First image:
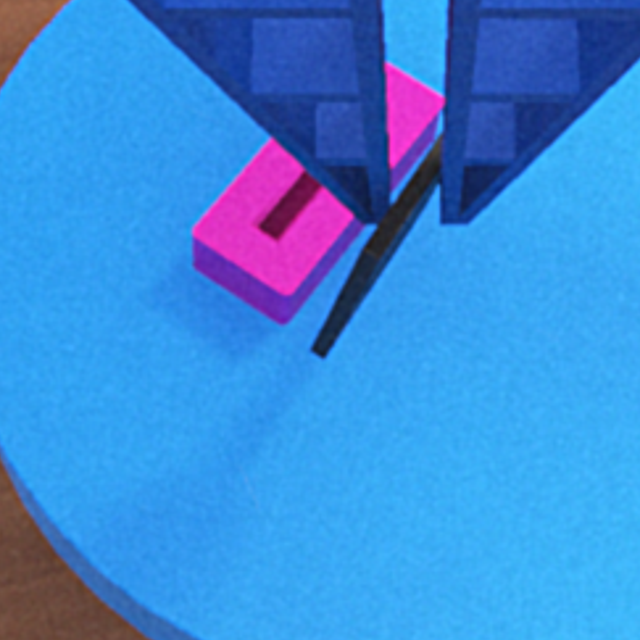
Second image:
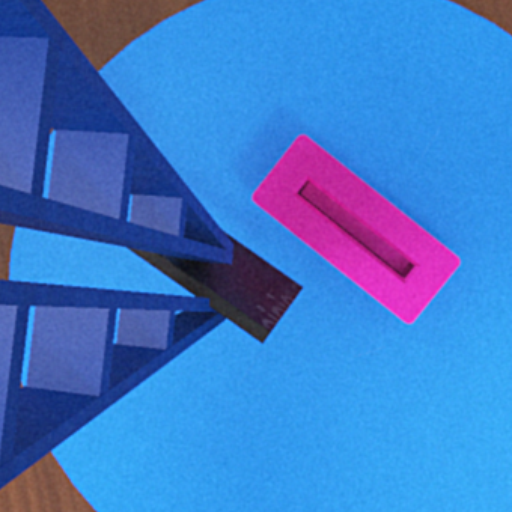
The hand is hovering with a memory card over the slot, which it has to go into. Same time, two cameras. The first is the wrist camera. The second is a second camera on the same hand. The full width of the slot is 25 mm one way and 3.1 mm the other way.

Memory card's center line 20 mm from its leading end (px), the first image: [404, 213]
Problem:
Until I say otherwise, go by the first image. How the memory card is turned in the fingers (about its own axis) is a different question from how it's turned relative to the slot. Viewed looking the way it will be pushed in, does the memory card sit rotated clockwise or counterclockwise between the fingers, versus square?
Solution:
clockwise
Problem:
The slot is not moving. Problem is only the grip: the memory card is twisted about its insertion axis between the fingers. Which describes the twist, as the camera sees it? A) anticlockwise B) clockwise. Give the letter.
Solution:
B
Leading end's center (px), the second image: [244, 252]
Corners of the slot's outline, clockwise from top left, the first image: [366, 94], [385, 105], [276, 237], [256, 224]
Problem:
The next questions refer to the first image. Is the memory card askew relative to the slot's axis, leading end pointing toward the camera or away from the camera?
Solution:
Away
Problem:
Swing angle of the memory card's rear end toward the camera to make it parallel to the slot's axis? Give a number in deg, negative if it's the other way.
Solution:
-4
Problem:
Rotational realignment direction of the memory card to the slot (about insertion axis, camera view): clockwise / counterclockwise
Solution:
clockwise
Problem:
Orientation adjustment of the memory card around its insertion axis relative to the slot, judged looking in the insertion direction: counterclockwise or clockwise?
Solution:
clockwise
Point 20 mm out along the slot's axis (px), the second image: [357, 234]
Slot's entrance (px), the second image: [356, 229]
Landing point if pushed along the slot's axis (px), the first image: [363, 297]
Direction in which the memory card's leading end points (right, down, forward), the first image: [-0.24, 0.39, 0.89]
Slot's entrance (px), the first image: [323, 163]
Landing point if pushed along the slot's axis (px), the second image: [248, 250]
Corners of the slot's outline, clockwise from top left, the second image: [307, 179], [415, 266], [404, 279], [296, 193]
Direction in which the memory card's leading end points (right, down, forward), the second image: [0.11, -0.16, 0.98]
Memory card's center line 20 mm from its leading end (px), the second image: [216, 272]
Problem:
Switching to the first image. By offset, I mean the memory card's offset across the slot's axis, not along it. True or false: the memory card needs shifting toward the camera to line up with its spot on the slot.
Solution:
False
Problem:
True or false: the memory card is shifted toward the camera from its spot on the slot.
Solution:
True
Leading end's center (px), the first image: [367, 279]
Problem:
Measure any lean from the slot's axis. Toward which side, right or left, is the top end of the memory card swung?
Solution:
right
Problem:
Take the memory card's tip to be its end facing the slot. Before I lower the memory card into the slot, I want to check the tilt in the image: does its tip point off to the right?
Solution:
No
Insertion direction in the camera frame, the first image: [-0.14, 0.47, 0.87]
